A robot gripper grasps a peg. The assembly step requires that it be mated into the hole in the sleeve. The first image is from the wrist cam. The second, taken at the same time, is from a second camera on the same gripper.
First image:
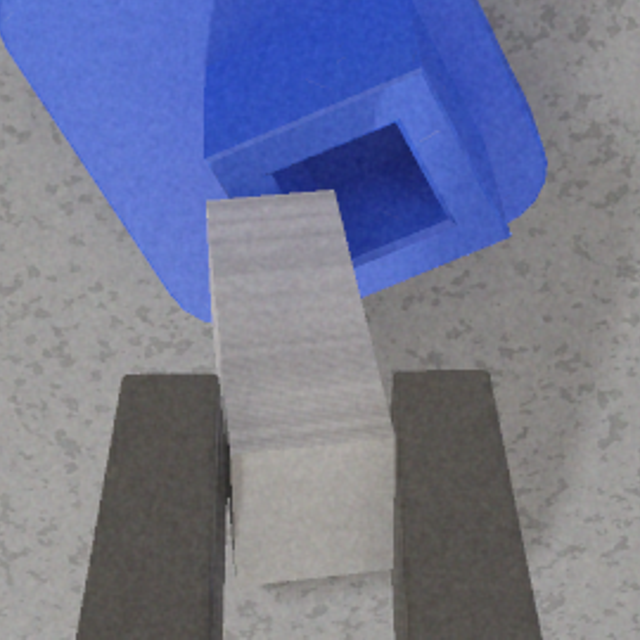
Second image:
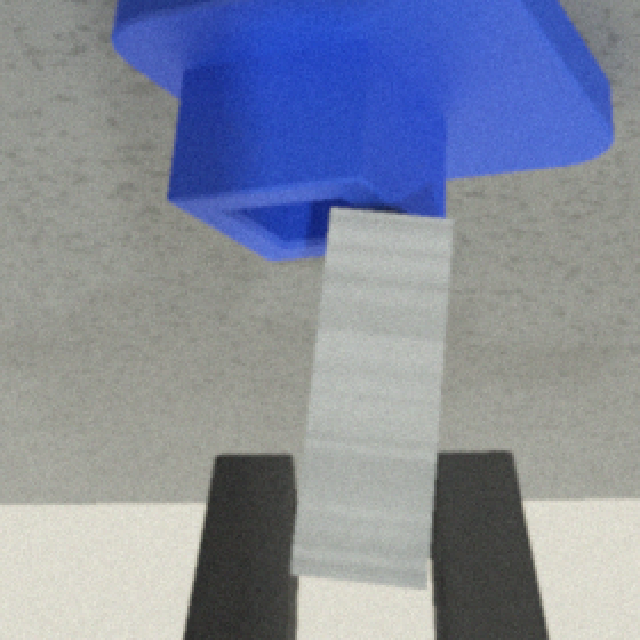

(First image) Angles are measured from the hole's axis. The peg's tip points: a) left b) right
a
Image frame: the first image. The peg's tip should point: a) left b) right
b
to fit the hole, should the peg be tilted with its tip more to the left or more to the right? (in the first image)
right
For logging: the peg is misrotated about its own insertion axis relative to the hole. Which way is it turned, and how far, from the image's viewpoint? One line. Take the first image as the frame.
clockwise 24 degrees
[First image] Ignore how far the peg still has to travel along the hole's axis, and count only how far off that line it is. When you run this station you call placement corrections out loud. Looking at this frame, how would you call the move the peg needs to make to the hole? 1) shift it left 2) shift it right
2
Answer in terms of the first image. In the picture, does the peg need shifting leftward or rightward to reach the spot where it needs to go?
It needs shifting rightward.
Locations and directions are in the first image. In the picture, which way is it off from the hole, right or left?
left
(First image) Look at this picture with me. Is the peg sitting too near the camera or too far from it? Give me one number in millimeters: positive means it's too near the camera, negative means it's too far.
-4 mm
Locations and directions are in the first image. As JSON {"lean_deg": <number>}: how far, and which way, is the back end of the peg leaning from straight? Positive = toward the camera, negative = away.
{"lean_deg": 6}
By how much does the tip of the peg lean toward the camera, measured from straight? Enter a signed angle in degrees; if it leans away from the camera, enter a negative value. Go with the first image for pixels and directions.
-6°
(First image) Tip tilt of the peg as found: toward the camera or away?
As found, the tip is tilted 6° away from the camera.
